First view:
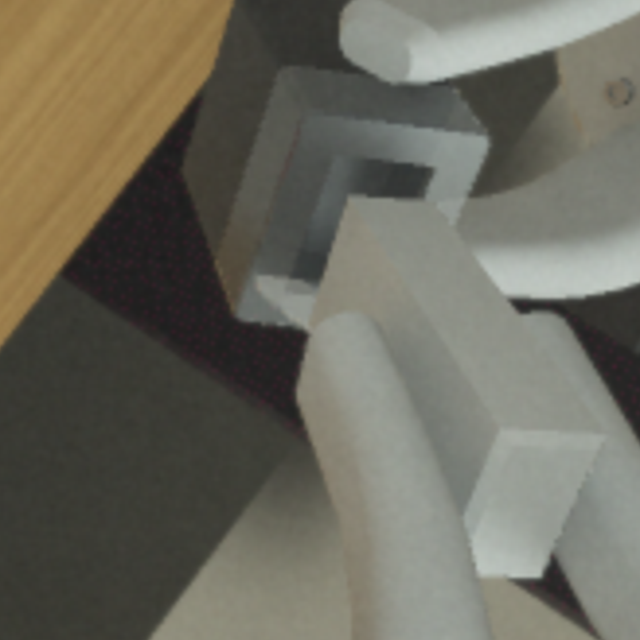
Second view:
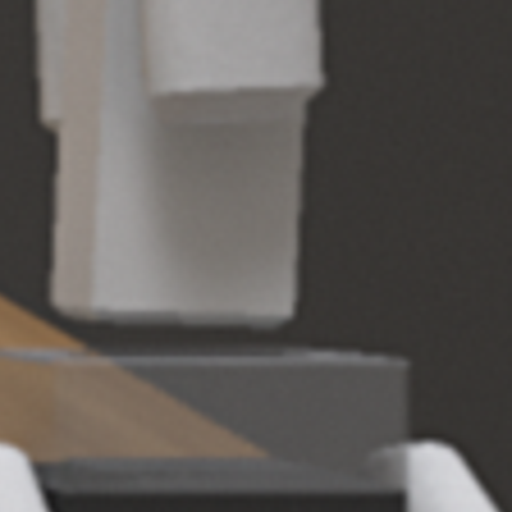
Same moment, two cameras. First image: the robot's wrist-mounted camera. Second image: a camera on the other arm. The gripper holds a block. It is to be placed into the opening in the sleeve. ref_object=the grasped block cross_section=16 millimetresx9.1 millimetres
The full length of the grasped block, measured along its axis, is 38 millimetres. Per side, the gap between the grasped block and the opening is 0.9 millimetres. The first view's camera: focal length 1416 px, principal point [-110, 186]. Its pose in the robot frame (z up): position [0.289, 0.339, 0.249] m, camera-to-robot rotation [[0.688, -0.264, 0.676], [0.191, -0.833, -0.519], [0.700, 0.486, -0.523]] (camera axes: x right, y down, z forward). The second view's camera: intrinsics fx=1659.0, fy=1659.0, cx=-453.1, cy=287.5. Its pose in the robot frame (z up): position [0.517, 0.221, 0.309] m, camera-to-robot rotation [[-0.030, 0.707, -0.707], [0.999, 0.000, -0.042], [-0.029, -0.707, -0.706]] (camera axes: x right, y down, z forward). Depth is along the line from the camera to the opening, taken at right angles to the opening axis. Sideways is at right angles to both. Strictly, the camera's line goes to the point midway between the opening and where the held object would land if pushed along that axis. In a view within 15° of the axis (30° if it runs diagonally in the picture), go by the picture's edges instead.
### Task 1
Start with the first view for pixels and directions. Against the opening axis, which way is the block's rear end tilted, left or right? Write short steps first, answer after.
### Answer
Tip at [366, 259]
30 mm back along its center line: [484, 448]
If it were straight, that would be at [469, 456]
The difference has a component of 17.5 px right
At about 12.0 px/mm, that's 17.5 / 12.0 = 1.5 mm
Its rear end leans asin(1.5 / 30) = 3° that way, so its tip points left
=> right
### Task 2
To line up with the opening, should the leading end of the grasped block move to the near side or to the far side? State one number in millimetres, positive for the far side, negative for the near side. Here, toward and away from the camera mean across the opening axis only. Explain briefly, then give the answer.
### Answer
The first view: tip at [366, 259], opening at [358, 231]
The second view: tip at [168, 320], opening at [184, 354]
Let g be the gap along the axis, d the offset away from the first view's camera, and s the offset to the right in the first view
s ≈ -0.5 mm
In the first view it looks 3.0 mm out along the axis: 0.62 g + 0.78 d = 3.0
In the second view it looks 2.7 mm out along the axis: 1.0 g - 0.04 d - 0.02 s = 2.7
Solving: g = 2.8 mm, d = 1.7 mm
=> -1.7
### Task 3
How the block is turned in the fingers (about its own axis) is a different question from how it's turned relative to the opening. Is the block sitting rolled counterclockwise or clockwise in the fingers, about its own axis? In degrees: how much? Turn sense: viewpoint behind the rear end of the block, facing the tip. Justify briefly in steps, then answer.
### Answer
Across its tip, its midline runs from [333, 256] to [399, 261]
Square in the fingers, that would run from [332, 259] to [400, 258]
So it's rolled about 6° clockwise
=> clockwise, 6°
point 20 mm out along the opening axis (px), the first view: [420, 349]
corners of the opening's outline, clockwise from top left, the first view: [335, 154], [437, 167], [379, 303], [283, 292]
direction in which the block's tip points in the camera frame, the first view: [-0.05, -0.50, 0.86]
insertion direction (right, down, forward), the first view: [-0.01, -0.53, 0.85]
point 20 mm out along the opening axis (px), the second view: [185, 108]
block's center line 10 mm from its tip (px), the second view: [174, 197]
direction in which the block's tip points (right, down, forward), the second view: [-0.04, 1.00, 0.04]
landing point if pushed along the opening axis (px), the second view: [168, 354]
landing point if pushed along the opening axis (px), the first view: [359, 244]
